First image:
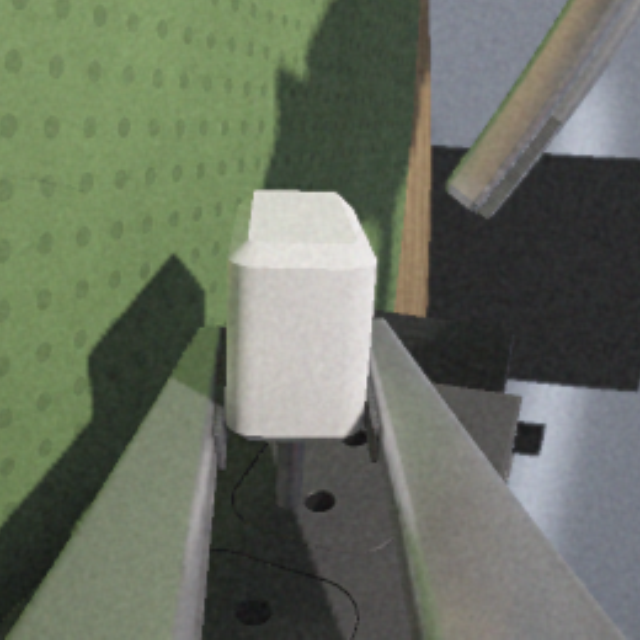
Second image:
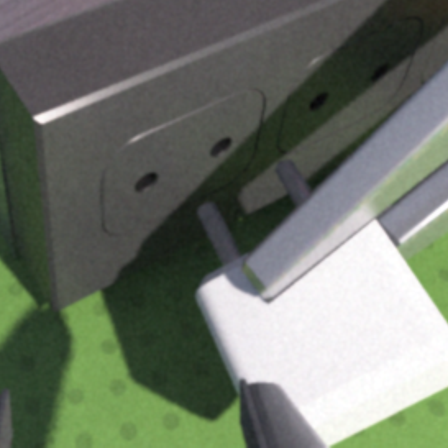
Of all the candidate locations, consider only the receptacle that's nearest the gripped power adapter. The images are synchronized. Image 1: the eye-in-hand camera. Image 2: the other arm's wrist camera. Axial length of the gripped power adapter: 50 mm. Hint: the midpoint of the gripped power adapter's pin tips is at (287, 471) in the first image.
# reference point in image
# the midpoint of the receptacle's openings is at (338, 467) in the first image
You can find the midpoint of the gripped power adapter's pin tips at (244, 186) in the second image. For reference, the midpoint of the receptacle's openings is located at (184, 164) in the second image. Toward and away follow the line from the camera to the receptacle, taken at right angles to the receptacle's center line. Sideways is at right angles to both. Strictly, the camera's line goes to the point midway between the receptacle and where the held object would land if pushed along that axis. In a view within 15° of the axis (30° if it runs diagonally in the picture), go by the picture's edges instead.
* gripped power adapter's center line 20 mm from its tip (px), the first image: (291, 379)
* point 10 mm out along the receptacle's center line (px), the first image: (338, 432)
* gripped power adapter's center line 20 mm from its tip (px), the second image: (287, 265)
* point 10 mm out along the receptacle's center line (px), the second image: (212, 198)
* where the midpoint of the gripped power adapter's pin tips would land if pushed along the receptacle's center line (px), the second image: (223, 161)
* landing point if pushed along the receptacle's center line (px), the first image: (288, 497)
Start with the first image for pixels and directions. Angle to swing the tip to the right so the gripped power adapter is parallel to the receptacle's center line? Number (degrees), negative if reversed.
4
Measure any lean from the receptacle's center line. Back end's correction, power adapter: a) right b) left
b
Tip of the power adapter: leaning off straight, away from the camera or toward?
Toward
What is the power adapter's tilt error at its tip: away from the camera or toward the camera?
The tip is off by 11° toward the camera.
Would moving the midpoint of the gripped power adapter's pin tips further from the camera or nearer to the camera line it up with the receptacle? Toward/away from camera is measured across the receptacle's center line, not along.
further
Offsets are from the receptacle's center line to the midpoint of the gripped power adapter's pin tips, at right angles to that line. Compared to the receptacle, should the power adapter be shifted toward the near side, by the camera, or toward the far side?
Toward the far side, 7.6 mm.
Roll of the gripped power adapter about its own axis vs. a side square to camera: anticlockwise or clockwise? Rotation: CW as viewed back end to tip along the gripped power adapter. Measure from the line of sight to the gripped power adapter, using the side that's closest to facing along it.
anticlockwise
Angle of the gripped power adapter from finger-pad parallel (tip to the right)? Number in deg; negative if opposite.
-5
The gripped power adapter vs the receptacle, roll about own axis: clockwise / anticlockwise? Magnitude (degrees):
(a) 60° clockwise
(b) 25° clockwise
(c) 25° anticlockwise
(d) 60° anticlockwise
c
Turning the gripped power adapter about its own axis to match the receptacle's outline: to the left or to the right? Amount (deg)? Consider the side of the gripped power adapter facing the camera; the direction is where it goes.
25° left
